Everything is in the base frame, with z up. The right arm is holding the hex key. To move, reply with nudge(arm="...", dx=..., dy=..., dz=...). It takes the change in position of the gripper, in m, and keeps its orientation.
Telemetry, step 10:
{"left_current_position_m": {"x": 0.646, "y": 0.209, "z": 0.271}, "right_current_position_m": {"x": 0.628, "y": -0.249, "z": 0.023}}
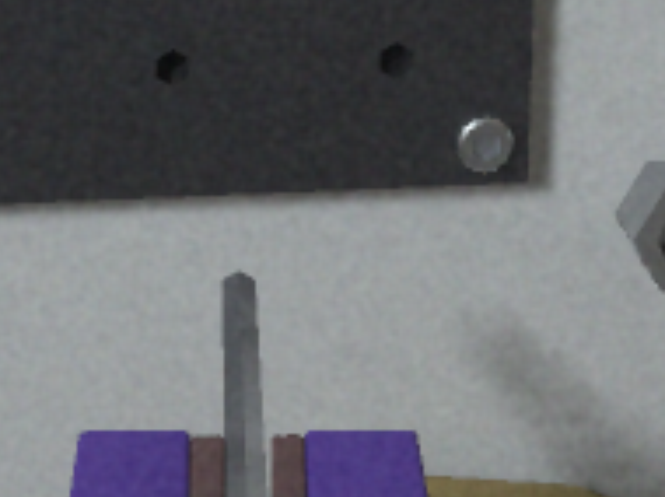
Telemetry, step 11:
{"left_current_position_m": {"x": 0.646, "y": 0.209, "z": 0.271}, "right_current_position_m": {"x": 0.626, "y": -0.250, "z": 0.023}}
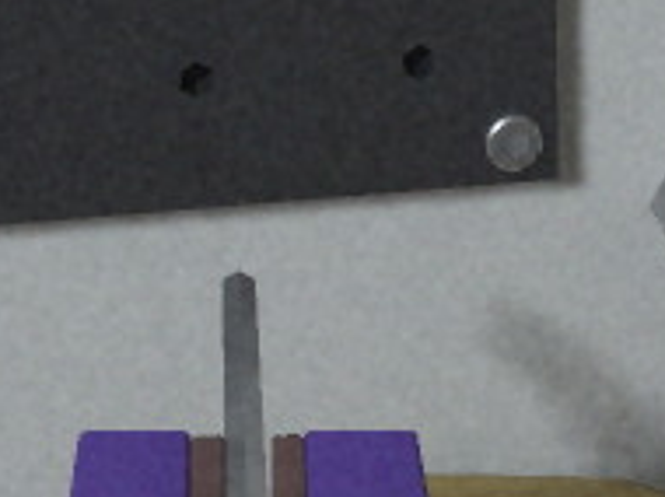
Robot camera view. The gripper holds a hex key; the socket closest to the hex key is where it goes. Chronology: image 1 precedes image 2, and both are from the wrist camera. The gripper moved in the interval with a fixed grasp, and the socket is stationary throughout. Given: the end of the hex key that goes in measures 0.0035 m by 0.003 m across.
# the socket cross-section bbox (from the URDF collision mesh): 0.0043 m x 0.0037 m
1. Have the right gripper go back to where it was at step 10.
nudge(arm="right", dx=0.002, dy=0.001, dz=0.000)
